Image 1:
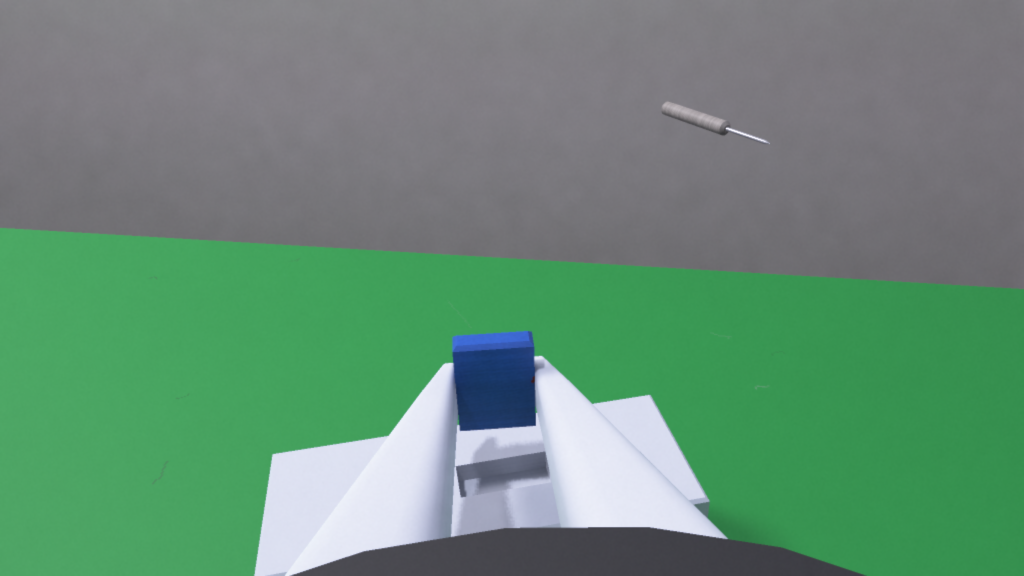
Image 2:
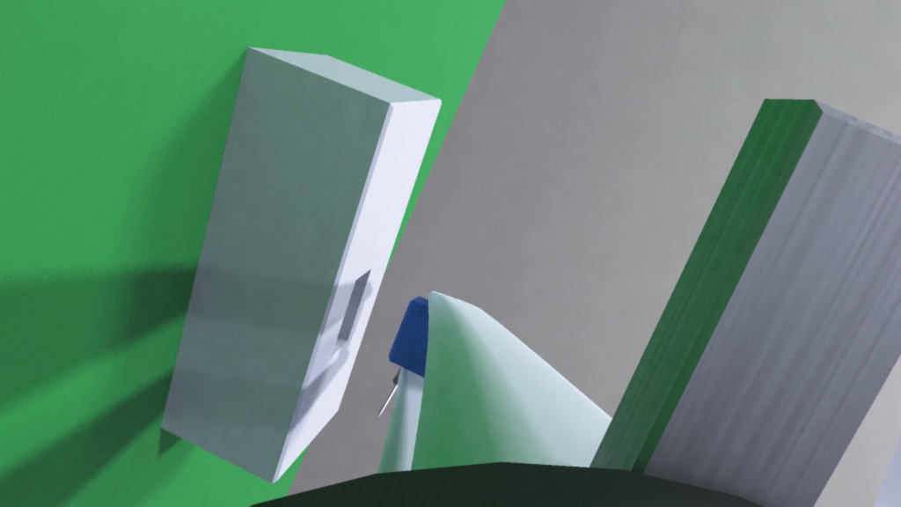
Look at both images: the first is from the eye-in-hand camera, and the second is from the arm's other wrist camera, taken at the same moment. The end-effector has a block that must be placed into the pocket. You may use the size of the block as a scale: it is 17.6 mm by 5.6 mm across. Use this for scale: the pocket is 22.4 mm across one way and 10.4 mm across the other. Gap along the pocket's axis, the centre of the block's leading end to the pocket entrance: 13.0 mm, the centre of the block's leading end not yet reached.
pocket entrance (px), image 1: (504, 473)
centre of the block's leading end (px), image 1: (497, 423)
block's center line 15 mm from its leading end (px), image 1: (494, 372)
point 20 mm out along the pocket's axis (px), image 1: (499, 408)
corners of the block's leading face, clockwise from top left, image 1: (464, 420), (530, 415), (531, 426), (464, 431)
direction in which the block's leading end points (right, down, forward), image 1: [0.03, 0.85, 0.52]
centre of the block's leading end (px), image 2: (401, 326)
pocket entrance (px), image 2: (351, 312)
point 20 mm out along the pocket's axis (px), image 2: (421, 343)
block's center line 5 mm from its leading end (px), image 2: (418, 334)
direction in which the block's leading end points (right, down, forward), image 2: [-0.90, -0.40, 0.16]
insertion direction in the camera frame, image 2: [-0.91, -0.39, 0.14]
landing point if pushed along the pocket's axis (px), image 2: (356, 306)
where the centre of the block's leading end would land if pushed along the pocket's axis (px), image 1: (500, 464)

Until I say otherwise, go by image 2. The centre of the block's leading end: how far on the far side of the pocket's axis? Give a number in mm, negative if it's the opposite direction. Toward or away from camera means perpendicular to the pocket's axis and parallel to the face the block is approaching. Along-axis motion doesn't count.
3

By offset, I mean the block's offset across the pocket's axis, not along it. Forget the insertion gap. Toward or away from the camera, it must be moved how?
Toward the camera

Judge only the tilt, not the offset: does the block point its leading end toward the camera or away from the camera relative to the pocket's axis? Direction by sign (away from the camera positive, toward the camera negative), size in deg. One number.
1

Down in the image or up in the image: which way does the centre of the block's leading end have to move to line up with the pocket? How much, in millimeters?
2 mm down

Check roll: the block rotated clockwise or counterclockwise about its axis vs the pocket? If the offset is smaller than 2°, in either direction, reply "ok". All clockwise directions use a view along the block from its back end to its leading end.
clockwise

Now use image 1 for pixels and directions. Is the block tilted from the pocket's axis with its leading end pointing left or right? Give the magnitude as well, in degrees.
1° left
